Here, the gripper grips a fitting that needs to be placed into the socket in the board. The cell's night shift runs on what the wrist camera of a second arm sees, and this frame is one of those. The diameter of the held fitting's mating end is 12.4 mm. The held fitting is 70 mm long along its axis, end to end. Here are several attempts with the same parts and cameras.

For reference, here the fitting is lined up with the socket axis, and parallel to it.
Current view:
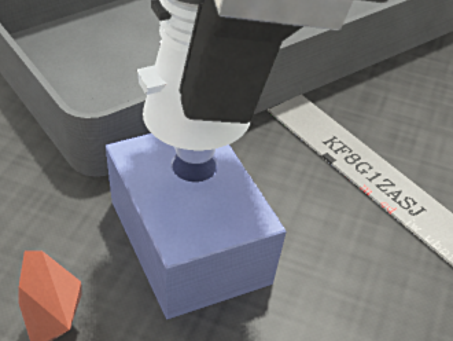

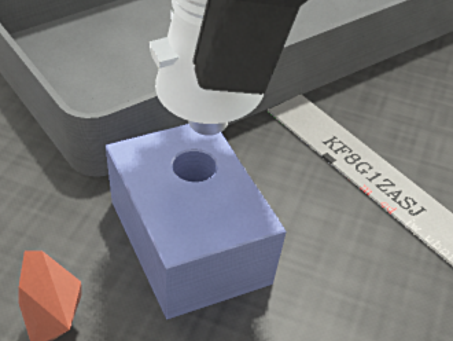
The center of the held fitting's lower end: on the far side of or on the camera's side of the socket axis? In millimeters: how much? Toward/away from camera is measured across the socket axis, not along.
6.7 mm to the far side
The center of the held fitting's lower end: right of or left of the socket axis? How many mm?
3.4 mm right
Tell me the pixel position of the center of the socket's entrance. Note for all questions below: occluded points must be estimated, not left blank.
x=194, y=164
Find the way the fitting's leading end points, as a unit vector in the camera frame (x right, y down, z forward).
[0.00, 0.49, 0.87]

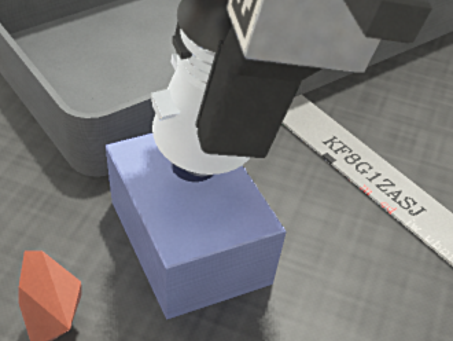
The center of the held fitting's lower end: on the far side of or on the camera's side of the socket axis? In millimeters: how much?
0.4 mm to the far side
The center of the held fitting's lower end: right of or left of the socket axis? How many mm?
1.6 mm right
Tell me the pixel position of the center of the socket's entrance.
x=194, y=164
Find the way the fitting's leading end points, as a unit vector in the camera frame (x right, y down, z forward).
[-0.09, 0.42, 0.90]

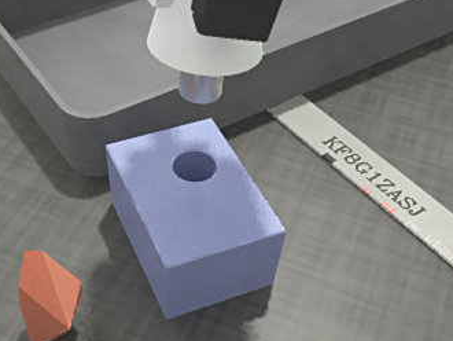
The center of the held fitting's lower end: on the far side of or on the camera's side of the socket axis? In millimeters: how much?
4.0 mm to the far side
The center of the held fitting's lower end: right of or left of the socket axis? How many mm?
0.5 mm right
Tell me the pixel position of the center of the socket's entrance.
x=194, y=164
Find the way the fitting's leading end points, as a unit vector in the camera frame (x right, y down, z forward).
[-0.08, 0.64, 0.77]

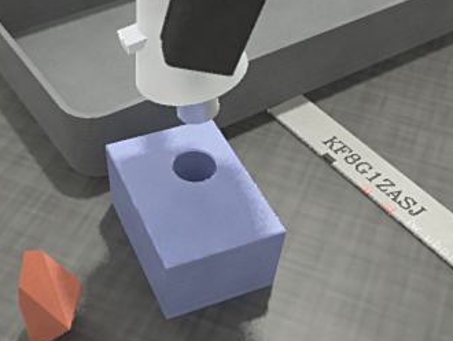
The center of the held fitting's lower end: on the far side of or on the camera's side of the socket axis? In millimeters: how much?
2.9 mm to the far side
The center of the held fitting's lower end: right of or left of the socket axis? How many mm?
0.4 mm right
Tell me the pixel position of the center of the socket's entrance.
x=194, y=164
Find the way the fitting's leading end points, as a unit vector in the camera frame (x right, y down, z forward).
[0.18, 0.57, 0.80]

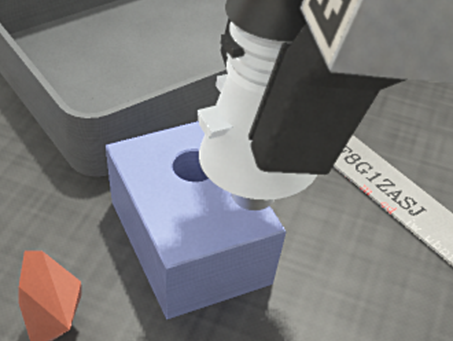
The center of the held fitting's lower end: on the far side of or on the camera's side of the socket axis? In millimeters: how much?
22.6 mm to the camera's side
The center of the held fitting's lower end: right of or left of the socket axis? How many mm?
18.1 mm right
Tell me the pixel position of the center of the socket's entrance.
x=194, y=164
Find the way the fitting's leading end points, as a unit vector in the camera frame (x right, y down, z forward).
[-0.02, 0.57, 0.82]

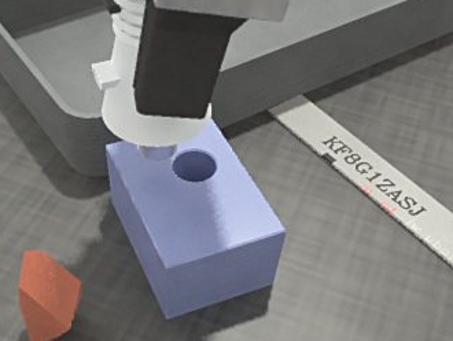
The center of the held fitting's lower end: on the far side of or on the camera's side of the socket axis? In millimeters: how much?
1.3 mm to the camera's side
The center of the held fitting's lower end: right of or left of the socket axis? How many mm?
11.5 mm left
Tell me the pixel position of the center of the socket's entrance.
x=194, y=164
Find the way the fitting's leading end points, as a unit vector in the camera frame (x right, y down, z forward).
[-0.02, 0.56, 0.83]
